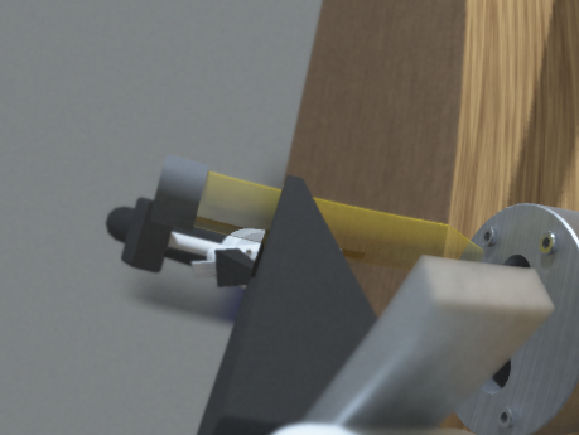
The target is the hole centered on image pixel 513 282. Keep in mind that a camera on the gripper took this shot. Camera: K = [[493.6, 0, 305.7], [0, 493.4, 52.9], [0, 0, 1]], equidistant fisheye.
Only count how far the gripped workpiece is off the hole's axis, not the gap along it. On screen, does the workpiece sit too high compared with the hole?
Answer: Yes

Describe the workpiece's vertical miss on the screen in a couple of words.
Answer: Too far up

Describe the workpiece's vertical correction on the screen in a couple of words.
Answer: Move it down

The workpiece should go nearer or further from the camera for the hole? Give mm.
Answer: Nearer, 15.1 mm.

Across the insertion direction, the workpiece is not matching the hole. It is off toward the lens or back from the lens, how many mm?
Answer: Back from the lens, 15.1 mm.
